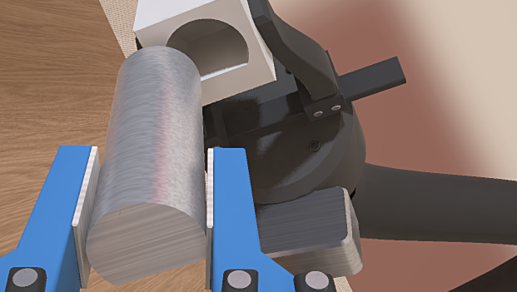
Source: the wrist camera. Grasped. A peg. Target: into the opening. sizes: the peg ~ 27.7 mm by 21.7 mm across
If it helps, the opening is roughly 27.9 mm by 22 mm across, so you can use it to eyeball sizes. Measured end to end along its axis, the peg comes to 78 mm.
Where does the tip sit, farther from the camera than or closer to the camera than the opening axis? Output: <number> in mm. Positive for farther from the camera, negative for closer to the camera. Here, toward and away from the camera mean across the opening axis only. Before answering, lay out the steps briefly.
Tip at (159, 83), opening at (206, 56)
Gap along the axis ≈ 4.1 mm
Pushed straight in, it lands at (159, 77)
Its miss has a component of 23.3 px farther from the camera
Scale that way ≈ 2.57 px/mm
Offset = 23.3 / 2.57 = 9.1 mm
=> 9.1
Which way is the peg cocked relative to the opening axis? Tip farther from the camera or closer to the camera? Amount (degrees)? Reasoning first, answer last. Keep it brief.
Tip at (159, 83)
50 mm back along its center line: (152, 174)
If it were straight, that would be at (148, 185)
The difference has a component of 10.2 px closer to the camera
At about 2.81 px/mm, that's 10.2 / 2.81 = 3.6 mm
Its tail end leans asin(3.6 / 50) = 4° that way, so its tip points farther from the camera
=> farther, 4 deg
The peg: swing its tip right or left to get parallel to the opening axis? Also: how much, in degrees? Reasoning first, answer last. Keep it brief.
Tip at (159, 83)
50 mm back along its center line: (152, 174)
If it were straight, that would be at (148, 185)
The difference has a component of 4.3 px right
At about 3.78 px/mm, that's 4.3 / 3.78 = 1.1 mm
Its tail end leans asin(1.1 / 50) = 1° that way, so its tip points left
=> right, 1 deg
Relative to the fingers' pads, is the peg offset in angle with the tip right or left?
left
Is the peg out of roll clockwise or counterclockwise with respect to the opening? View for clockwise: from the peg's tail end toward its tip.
clockwise
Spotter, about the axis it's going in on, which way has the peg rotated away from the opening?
Clockwise
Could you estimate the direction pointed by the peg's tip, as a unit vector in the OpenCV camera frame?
[-0.06, -0.54, 0.84]
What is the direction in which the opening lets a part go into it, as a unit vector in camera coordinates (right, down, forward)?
[-0.04, -0.60, 0.80]
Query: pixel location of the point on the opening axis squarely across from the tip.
(206, 63)
